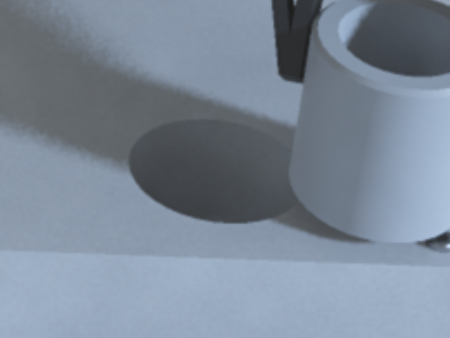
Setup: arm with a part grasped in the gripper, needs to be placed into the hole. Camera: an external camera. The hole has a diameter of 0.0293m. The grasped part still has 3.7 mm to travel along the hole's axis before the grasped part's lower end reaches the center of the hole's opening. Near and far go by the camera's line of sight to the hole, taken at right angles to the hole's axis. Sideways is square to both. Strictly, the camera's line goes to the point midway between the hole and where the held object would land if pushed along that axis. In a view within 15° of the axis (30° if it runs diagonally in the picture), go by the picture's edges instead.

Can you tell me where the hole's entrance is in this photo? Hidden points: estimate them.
[216, 168]
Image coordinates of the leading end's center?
[374, 184]
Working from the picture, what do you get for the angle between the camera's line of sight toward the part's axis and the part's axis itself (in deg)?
50.1
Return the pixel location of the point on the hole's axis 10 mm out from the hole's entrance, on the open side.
[221, 120]
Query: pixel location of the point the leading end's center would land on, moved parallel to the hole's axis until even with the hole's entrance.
[371, 203]
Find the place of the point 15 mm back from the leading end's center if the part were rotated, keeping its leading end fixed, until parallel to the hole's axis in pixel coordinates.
[387, 108]
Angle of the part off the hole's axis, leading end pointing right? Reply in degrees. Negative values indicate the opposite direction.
-1.3
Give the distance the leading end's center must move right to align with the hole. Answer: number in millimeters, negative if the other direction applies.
-25
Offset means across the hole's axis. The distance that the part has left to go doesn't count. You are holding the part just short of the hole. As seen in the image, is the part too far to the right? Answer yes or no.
Yes
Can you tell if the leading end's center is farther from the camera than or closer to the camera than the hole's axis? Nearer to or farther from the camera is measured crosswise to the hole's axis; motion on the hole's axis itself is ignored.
Closer
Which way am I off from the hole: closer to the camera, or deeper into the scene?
Closer to the camera.
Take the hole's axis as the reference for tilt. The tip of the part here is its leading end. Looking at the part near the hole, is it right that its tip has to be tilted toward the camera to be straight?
Yes
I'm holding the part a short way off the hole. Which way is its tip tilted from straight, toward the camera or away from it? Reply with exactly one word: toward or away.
away
